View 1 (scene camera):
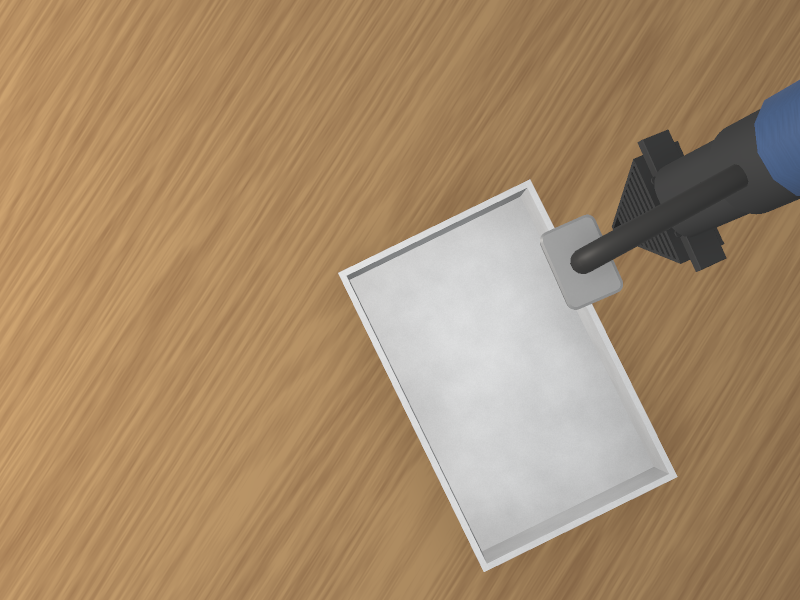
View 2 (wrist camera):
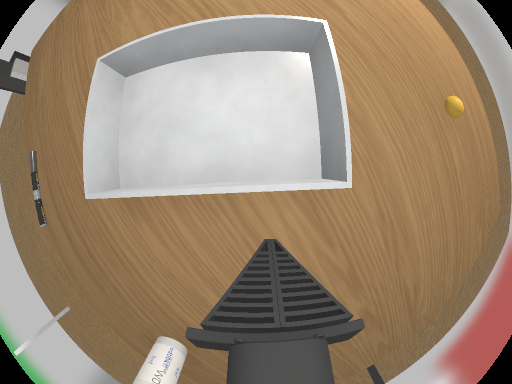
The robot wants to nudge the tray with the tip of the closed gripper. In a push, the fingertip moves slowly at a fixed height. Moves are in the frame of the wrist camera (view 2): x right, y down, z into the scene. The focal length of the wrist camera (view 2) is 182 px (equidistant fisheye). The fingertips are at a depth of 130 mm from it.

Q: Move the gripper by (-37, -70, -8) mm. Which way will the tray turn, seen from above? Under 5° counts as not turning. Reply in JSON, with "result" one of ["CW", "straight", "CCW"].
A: {"result": "straight"}

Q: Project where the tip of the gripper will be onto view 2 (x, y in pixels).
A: (217, 146)

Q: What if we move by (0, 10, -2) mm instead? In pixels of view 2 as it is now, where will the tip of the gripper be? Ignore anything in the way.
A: (270, 258)

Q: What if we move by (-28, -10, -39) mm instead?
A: (221, 247)
